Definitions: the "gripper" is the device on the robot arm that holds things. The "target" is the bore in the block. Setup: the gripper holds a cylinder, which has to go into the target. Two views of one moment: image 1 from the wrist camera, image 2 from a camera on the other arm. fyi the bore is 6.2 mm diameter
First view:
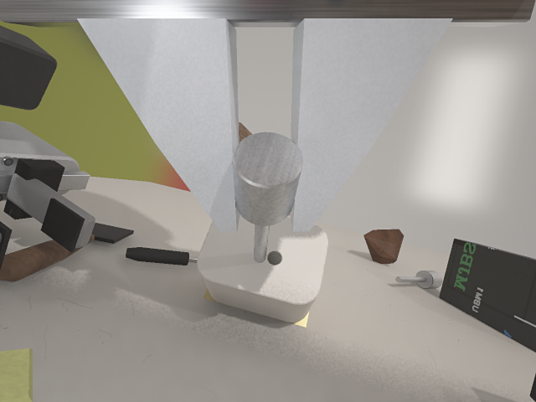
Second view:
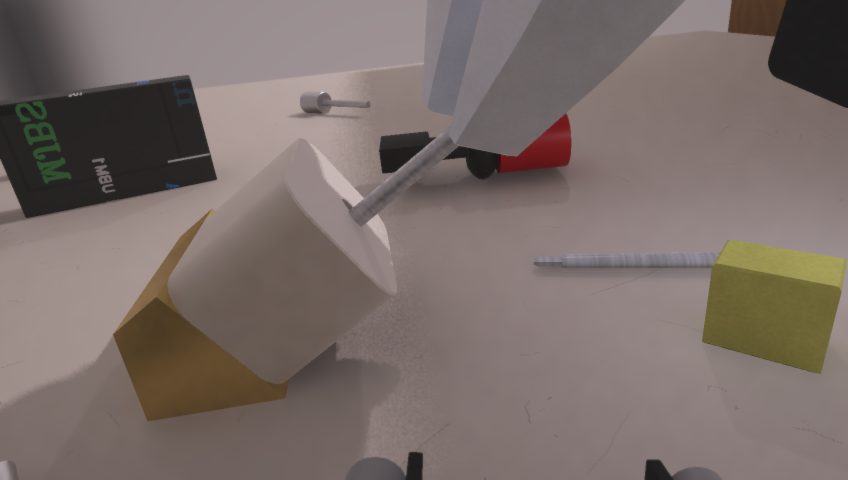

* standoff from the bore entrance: 0.2 mm
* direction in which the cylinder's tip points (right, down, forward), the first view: [-0.04, 0.51, 0.86]

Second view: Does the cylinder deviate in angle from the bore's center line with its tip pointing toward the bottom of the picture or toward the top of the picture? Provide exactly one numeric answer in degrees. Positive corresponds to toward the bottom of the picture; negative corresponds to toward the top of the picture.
0
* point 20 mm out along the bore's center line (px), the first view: [276, 237]
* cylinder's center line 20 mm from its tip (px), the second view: [415, 168]
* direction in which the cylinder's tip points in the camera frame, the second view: [-0.77, 0.63, 0.12]

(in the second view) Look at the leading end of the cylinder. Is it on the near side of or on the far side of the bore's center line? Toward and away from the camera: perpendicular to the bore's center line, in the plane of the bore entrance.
near side

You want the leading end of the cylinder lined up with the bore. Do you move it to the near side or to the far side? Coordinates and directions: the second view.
far side

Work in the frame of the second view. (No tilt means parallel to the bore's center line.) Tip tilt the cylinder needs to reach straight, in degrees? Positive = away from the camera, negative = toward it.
+2°
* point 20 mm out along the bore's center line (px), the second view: [408, 158]
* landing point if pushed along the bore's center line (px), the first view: [259, 257]
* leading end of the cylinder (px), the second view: [355, 218]
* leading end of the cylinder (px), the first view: [259, 257]
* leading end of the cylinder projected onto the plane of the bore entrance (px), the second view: [354, 219]
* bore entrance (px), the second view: [350, 207]
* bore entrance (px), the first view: [274, 257]
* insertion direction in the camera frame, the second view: [-0.77, 0.62, 0.15]
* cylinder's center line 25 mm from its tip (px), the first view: [261, 231]

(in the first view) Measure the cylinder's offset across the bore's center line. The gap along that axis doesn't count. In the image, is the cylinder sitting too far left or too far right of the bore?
Left

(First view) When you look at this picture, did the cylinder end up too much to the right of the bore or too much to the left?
left
